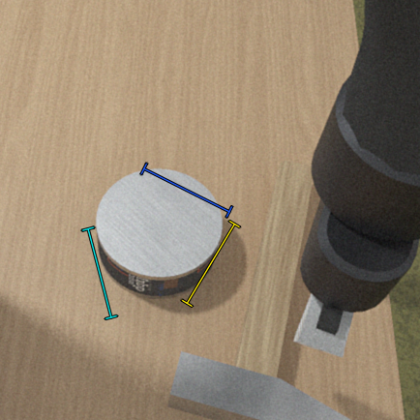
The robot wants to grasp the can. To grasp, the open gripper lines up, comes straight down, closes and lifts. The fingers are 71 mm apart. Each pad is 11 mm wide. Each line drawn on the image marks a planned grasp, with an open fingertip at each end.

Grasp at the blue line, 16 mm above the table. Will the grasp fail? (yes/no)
yes
